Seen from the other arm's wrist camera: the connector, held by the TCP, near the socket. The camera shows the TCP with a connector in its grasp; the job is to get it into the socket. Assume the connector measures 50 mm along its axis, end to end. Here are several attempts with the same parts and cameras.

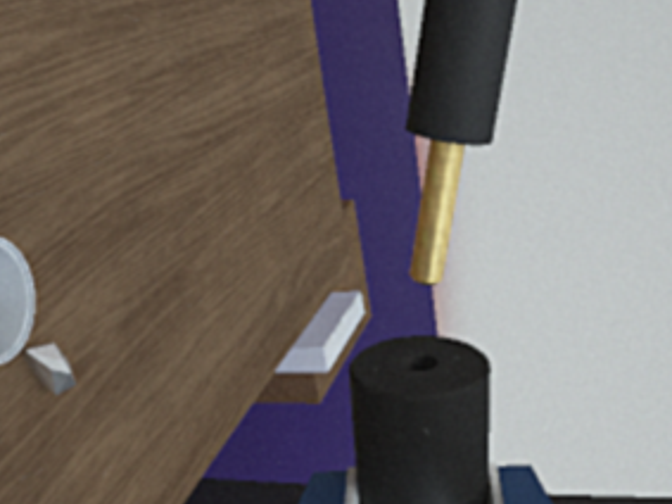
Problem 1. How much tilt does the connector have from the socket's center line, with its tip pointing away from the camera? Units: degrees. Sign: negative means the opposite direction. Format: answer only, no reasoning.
1.5
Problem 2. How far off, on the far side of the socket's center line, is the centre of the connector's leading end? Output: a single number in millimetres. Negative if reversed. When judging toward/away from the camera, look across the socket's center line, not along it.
1.1
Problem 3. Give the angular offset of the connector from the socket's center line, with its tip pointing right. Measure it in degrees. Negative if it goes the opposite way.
-9.7
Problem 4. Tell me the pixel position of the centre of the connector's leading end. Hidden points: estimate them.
(425, 280)
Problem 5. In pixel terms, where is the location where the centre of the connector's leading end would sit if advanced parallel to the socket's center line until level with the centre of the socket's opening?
(427, 358)

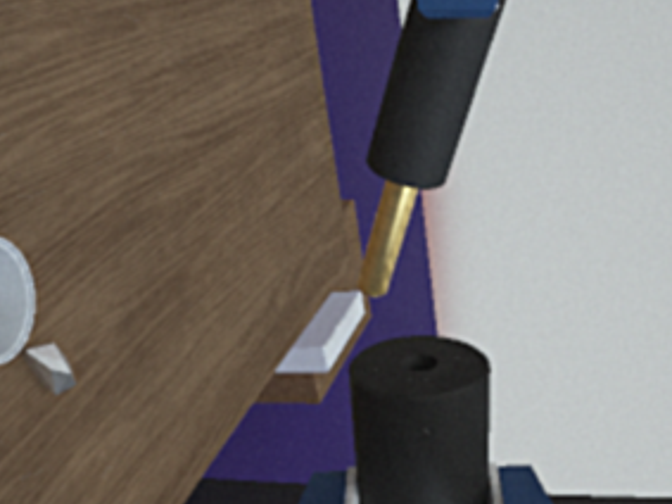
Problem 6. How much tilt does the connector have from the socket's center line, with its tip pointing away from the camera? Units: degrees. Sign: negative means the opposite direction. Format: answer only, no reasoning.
13.3
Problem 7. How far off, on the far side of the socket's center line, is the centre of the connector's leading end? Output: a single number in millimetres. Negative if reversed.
8.8
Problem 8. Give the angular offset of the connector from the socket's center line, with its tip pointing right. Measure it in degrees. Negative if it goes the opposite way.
-16.2
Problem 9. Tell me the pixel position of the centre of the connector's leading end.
(370, 290)
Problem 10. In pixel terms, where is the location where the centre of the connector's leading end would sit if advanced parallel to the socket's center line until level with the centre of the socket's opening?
(373, 336)

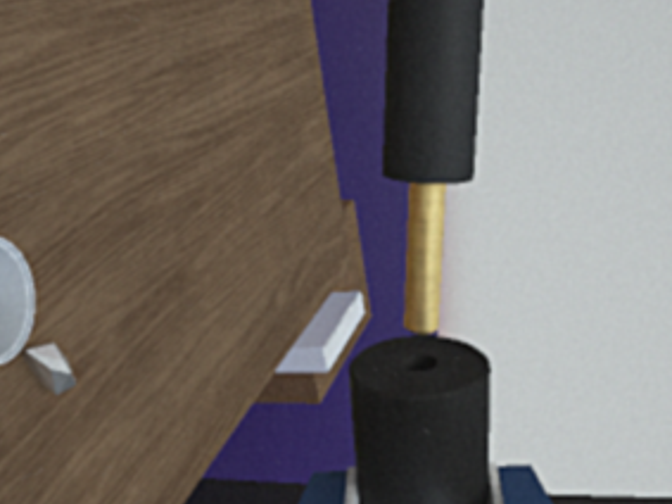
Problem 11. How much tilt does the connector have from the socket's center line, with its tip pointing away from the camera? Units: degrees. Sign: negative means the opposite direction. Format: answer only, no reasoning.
-2.3
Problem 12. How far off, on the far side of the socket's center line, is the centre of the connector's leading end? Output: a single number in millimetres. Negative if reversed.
-4.8
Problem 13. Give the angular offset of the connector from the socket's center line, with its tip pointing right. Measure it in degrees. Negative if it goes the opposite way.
-3.8
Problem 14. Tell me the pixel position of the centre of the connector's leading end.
(421, 330)
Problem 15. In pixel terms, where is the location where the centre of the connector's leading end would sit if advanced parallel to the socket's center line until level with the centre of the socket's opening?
(422, 380)

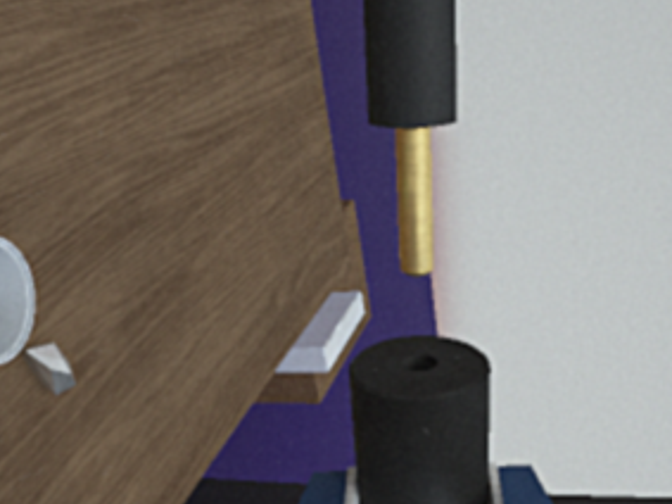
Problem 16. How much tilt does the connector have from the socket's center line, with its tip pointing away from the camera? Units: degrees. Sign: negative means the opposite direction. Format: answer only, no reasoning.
0.0
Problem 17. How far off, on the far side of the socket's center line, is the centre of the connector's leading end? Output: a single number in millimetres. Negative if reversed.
0.0
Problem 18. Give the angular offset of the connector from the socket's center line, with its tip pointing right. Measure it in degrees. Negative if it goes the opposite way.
0.0
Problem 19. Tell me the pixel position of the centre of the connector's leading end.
(417, 272)
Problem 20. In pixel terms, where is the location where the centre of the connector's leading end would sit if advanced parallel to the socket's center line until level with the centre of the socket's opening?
(419, 363)

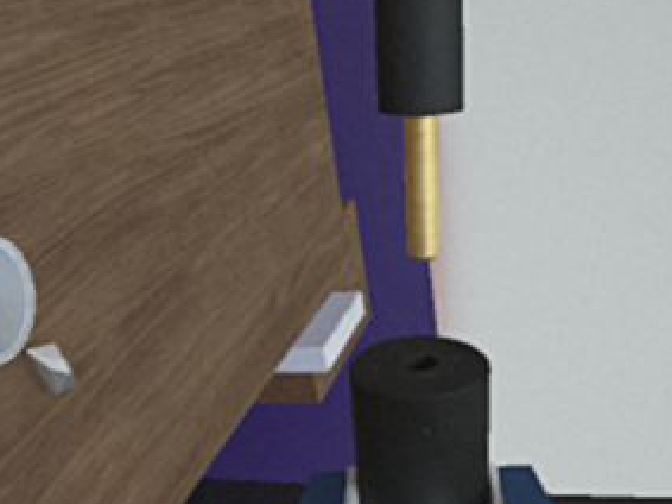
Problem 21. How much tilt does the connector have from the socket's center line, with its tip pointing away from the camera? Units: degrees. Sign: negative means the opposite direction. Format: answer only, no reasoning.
0.0
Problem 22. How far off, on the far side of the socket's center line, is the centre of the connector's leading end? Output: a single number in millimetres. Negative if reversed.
3.5
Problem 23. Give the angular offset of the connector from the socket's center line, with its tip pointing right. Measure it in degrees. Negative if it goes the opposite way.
-0.2
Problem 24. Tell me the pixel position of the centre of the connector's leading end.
(424, 256)
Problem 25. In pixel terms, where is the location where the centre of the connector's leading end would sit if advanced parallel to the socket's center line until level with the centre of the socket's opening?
(426, 351)
